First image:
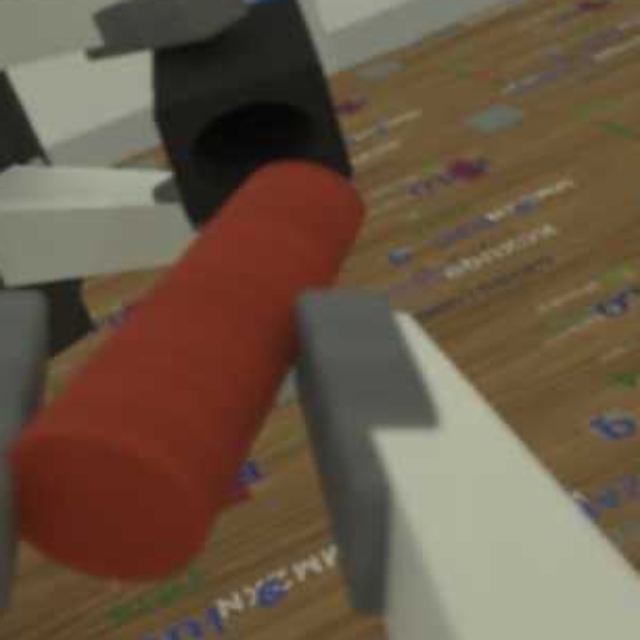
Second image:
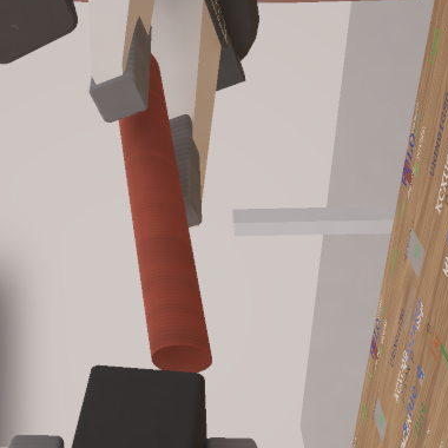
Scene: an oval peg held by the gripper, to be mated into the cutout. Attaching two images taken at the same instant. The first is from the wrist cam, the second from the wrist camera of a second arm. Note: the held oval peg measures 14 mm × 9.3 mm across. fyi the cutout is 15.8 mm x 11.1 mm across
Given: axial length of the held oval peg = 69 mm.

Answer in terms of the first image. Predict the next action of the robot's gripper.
Swing the oval peg's rear end 15° right and 14° farther from the camera, pivoting on its tip. Roll it 25° counterclockwise, as seen from its rear end. Move the oval peg 4 mm left and 3 mm closer to the camera. Then push it straight in.

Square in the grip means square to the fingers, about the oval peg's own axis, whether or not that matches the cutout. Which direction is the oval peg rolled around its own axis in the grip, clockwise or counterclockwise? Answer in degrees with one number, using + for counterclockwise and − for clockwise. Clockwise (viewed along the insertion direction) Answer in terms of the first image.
-8

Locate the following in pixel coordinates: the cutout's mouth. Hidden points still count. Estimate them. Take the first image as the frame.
(254, 145)

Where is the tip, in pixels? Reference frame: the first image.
(304, 203)

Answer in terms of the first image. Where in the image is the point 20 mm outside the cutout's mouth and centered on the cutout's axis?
(269, 222)

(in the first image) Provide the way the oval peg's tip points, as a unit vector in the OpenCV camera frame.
[0.29, -0.16, 0.94]

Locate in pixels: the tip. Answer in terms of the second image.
(182, 360)

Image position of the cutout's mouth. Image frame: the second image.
(152, 408)

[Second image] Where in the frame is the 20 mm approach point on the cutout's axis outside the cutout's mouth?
(169, 309)

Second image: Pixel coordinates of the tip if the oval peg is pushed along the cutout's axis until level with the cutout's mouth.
(172, 423)

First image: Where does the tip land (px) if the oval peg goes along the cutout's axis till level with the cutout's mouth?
(292, 157)
